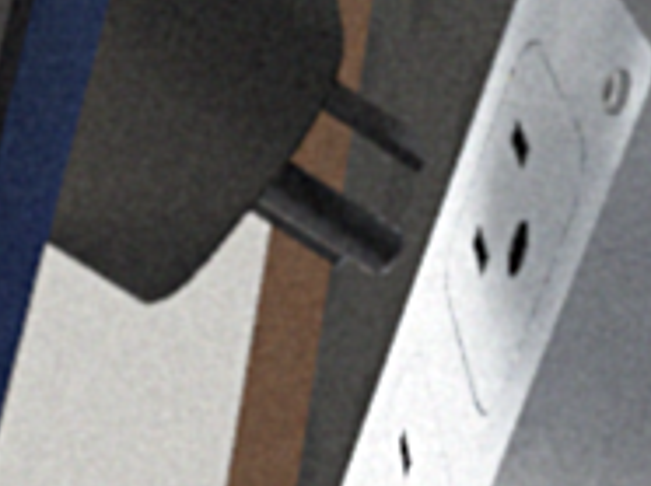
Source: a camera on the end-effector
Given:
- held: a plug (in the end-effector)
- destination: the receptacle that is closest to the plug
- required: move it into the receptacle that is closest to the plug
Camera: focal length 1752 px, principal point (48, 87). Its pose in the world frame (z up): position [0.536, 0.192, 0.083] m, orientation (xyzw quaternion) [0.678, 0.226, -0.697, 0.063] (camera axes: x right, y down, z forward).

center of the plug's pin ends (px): (385, 226)
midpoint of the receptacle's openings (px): (507, 221)
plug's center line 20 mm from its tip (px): (215, 115)
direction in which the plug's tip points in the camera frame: [0.83, 0.54, 0.14]
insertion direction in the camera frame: [0.97, 0.23, 0.02]
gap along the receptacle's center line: 13.7 mm
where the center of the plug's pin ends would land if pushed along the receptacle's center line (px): (524, 259)

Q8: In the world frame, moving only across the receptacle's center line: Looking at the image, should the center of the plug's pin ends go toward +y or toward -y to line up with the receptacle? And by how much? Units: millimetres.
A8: 0.4 mm -y

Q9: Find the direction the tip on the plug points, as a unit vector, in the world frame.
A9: [0.02, -0.35, -0.94]

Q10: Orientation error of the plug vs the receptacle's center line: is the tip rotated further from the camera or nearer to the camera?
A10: further

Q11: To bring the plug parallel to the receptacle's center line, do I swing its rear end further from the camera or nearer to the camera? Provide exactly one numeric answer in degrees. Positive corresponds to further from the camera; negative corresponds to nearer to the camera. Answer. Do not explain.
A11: 8

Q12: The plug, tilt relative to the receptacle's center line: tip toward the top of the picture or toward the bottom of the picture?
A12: down

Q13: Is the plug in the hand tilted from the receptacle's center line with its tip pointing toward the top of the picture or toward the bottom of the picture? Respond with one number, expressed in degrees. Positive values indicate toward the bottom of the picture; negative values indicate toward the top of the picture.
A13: 19

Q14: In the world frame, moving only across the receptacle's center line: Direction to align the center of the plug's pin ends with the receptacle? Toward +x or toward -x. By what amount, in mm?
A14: 8.7 mm -x

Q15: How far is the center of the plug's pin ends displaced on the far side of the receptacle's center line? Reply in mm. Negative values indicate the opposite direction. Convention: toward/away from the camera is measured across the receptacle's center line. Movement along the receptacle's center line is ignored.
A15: -8.1

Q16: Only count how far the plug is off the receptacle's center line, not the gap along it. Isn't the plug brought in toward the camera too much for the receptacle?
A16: Yes
